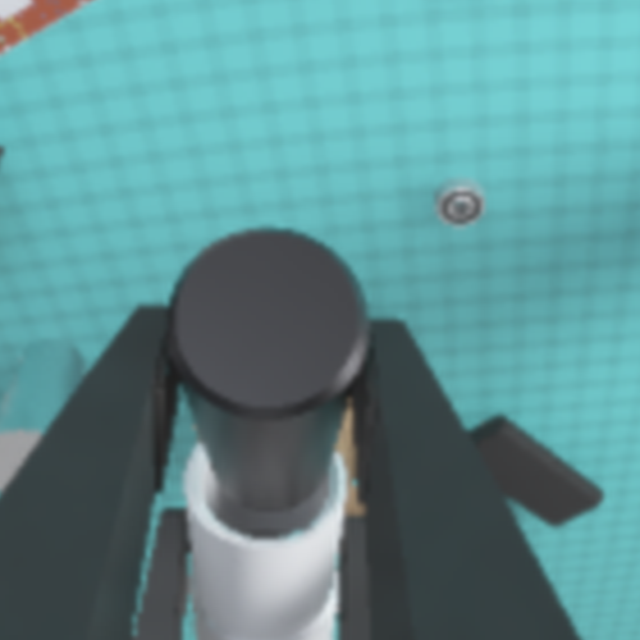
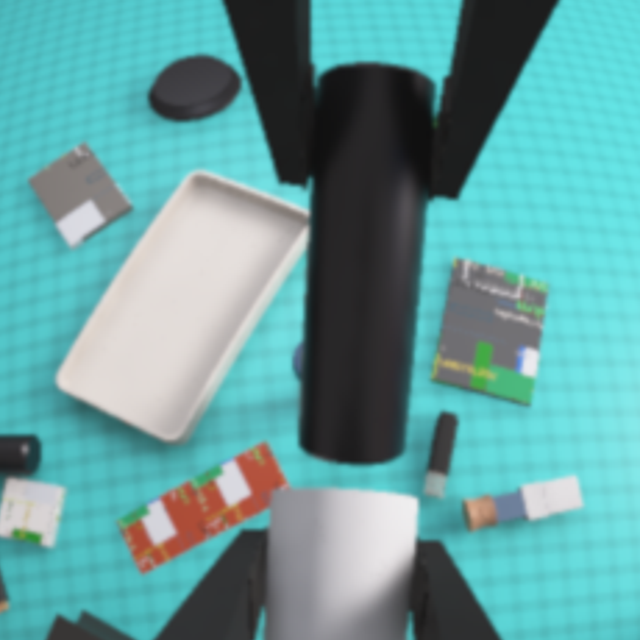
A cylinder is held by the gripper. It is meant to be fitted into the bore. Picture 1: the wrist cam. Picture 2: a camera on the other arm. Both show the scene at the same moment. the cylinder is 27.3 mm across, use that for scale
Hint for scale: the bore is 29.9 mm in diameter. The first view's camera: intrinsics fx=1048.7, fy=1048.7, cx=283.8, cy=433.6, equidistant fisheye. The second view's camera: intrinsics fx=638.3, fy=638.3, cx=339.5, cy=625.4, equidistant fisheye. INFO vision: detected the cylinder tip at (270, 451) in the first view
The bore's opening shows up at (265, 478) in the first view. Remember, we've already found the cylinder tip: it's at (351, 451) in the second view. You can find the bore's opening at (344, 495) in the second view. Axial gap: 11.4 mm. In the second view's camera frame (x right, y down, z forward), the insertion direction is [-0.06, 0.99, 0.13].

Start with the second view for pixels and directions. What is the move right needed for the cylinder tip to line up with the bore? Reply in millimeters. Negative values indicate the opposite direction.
-1
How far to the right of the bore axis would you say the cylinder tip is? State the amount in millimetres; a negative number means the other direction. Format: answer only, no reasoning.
1
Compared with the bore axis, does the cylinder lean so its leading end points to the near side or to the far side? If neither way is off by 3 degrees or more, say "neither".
far side
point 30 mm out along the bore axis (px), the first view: (266, 397)
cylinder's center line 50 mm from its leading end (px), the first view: (269, 397)
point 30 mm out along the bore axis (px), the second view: (351, 380)
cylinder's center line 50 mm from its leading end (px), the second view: (365, 252)
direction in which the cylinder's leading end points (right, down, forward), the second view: [-0.06, 0.85, 0.53]
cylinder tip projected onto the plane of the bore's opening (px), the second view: (348, 495)
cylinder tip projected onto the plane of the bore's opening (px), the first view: (269, 480)
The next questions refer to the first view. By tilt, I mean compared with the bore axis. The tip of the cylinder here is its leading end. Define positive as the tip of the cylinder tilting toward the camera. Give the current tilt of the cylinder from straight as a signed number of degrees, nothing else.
-25
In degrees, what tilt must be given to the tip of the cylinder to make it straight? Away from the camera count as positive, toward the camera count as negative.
-25°
